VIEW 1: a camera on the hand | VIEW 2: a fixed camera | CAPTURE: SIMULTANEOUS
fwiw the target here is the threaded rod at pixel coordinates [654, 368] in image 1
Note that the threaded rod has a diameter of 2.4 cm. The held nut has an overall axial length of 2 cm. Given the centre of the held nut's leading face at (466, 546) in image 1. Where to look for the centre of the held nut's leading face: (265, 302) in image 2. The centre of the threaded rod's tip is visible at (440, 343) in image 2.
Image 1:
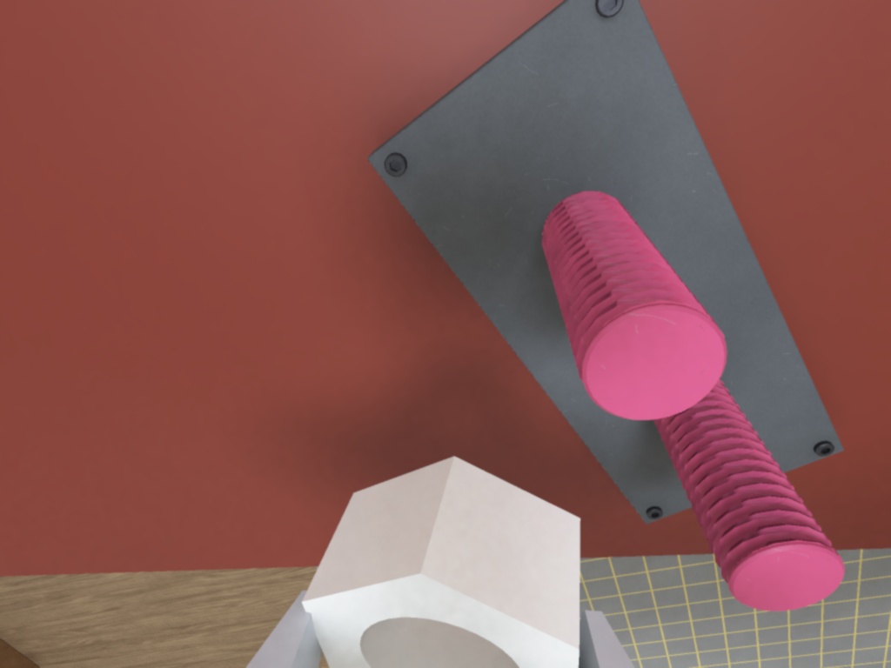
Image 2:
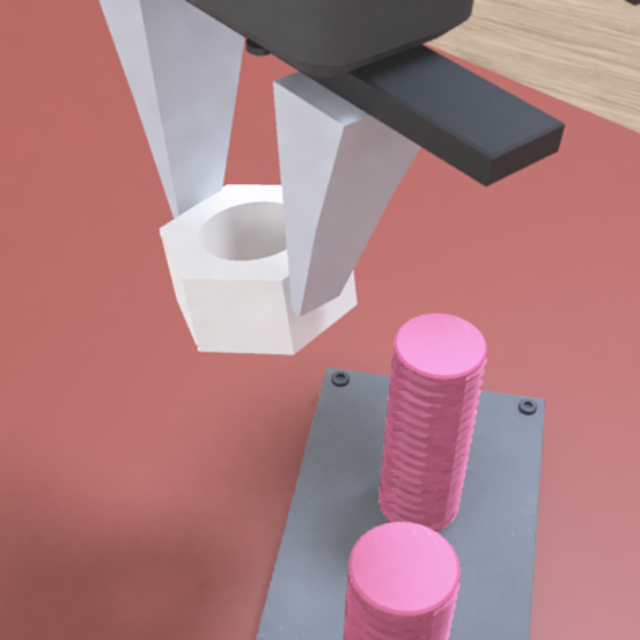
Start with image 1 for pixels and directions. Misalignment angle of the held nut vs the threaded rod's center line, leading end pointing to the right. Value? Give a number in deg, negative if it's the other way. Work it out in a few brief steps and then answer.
Leading end at (466, 546)
20 mm back along its center line: (440, 664)
If it were straight, that would be at (463, 666)
The difference has a component of 22.3 px to the left
At about 6.72 px/mm, that's 22.3 / 6.72 = 3.3 mm
Its back end leans asin(3.3 / 20) = 9° that way, so its leading end points to the right
Answer: 9

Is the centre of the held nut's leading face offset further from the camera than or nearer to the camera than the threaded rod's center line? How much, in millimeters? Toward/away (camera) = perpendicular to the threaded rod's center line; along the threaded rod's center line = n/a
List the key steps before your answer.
Image 1: leading end at (466, 546), threaded rod at (654, 368)
Image 2: leading end at (265, 302), threaded rod at (440, 343)
Let g be the gap along the axis, d the offset away from image 1's camera, and s the offset to the right in image 1
s ≈ -36.3 mm
In image 1 it looks 15.9 mm out along the axis: 0.63 g + 0.74 d + 0.25 s = 15.9
In image 2 it looks 4.0 mm out along the axis: 0.72 g - 0.64 d - 0.27 s = 4.0
Solving: g = 12.5 mm, d = 23.1 mm
Answer: further, 23.1 mm
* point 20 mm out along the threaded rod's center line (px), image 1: (698, 456)
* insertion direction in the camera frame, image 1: [0.06, -0.51, 0.86]
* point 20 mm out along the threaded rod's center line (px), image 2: (449, 282)
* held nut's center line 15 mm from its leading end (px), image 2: (256, 249)
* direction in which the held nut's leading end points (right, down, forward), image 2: [0.10, 0.74, 0.67]
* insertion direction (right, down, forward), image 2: [-0.03, 0.67, 0.75]
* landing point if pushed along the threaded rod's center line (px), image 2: (266, 339)
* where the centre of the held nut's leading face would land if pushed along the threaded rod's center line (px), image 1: (467, 492)

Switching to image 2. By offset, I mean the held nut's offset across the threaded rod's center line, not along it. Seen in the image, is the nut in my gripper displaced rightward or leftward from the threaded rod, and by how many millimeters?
Leftward, 43.0 mm

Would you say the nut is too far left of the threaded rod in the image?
Yes
